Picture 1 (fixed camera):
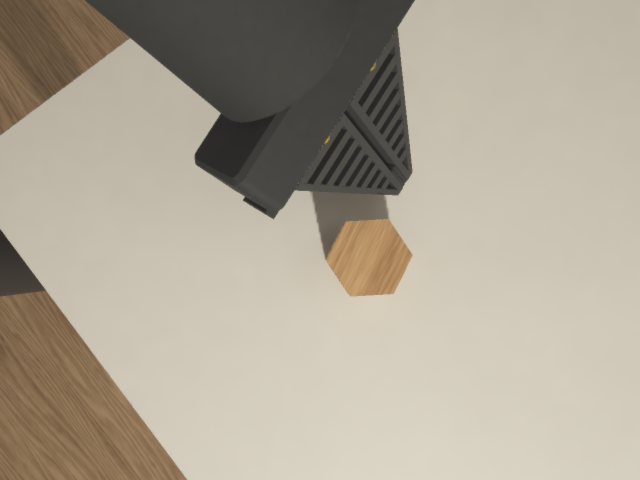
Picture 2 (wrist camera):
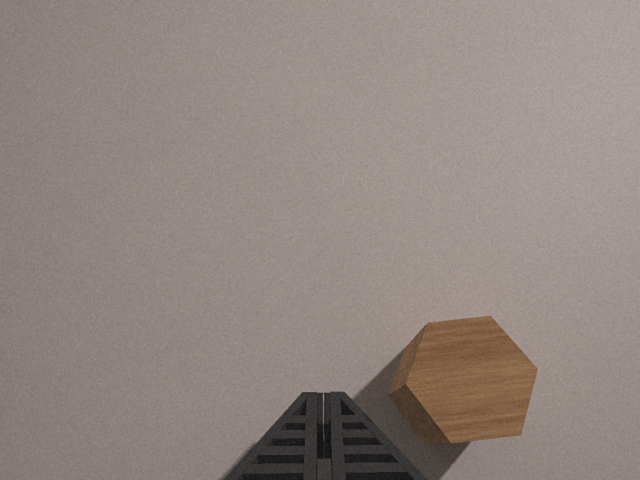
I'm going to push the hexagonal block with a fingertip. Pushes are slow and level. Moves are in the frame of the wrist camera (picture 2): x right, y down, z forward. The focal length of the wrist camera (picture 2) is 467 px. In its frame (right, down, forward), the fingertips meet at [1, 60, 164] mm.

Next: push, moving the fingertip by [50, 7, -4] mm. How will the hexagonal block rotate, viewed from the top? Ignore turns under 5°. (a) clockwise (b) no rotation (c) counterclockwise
c

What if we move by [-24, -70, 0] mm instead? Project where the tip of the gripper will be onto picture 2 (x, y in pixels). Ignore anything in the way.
[255, 209]

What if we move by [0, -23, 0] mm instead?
[323, 344]

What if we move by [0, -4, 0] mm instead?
[323, 396]

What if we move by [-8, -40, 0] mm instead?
[299, 295]
